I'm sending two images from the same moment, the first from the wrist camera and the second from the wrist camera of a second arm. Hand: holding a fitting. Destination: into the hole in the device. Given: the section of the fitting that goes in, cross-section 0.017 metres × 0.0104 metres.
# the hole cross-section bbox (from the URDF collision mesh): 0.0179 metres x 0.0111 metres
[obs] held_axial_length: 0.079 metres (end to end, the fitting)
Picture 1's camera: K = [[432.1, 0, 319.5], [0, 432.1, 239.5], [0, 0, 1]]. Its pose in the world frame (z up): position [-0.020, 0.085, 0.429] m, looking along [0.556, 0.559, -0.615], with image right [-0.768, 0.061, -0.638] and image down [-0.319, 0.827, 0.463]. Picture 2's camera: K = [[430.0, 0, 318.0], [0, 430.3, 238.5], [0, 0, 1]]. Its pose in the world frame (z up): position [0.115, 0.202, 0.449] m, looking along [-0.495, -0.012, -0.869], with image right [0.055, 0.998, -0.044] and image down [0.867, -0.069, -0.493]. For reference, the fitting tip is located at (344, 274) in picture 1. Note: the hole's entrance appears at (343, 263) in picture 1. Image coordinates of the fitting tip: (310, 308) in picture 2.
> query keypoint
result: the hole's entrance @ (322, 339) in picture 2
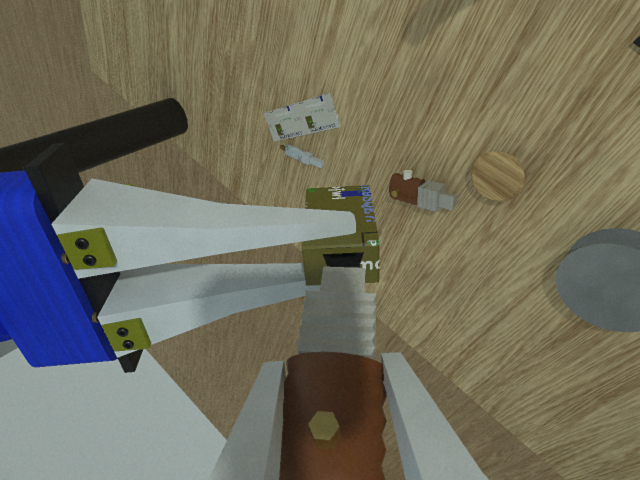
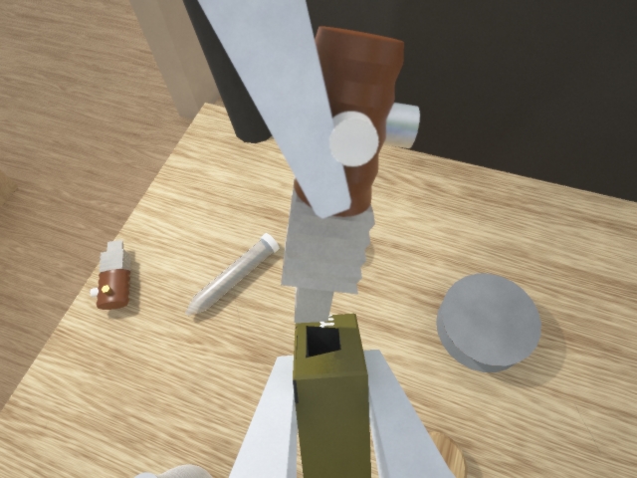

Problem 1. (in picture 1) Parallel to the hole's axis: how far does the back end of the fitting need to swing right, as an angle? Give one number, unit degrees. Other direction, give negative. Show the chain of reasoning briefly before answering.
Leading end at (344, 274)
50 mm back along its center line: (333, 392)
If it were straight, that would be at (350, 374)
The difference has a component of 18.2 px left
At about 3.09 px/mm, that's 18.2 / 3.09 = 5.9 mm
Its back end leans asin(5.9 / 50) = 7° that way, so its leading end points right
So: 7
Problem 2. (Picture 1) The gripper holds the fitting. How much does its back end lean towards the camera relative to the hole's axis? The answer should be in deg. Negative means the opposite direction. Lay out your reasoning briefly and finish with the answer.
If it were straight, the fitting would be seen about 39° from end-on
It's seen about 52° from end-on
Its back end leans 52 - 39 = 13° away from the camera, so its leading end points towards the camera
So: -13
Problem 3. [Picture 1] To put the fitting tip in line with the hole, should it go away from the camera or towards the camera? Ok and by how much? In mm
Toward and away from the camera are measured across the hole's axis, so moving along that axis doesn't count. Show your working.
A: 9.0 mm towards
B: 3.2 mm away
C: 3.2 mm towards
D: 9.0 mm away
Picture 1: leading end at (344, 274), hole at (343, 263)
Picture 2: leading end at (310, 308), hole at (322, 339)
Let g be the gap along the axis, d the offset away from picture 1's camera, and s the offset to the right in picture 1
s ≈ 0.3 mm
In picture 1 it looks 4.7 mm out along the axis: 0.61 g + 0.8 d = 4.7
In picture 2 it looks 9.9 mm out along the axis: 0.82 g + 0.57 s = 9.9
Solving: g = 11.9 mm, d = -3.2 mm
So: B
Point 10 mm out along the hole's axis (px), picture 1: (344, 277)
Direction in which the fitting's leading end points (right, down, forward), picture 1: [0.11, -0.73, 0.67]
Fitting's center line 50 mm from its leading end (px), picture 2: (338, 156)
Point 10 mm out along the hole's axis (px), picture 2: (320, 313)
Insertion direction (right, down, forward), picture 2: [0.07, 0.93, 0.36]
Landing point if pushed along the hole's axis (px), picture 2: (313, 339)
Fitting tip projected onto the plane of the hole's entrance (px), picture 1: (343, 257)
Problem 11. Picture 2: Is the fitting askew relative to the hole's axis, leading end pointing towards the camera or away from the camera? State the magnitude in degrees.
Away, 7°
